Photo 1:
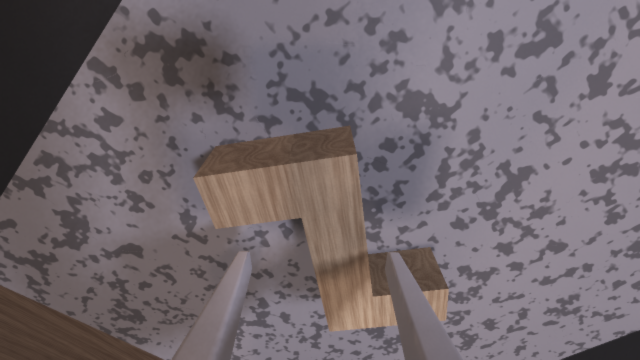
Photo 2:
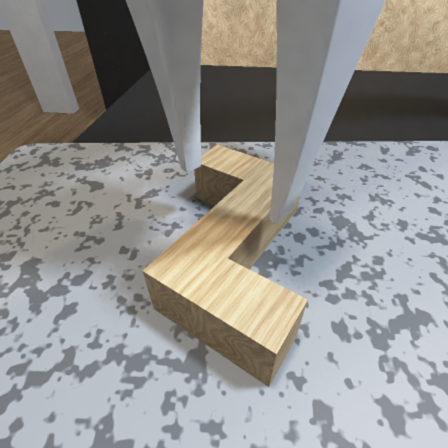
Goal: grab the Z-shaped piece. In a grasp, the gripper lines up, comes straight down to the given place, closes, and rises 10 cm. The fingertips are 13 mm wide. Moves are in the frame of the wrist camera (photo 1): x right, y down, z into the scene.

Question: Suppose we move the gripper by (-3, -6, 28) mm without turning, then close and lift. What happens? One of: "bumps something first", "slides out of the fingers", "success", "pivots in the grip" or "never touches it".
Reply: success

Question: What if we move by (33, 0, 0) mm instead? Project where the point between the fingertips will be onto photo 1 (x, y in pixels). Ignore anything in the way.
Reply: (389, 259)

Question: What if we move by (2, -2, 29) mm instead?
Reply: (322, 243)

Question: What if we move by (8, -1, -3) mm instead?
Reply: (335, 259)
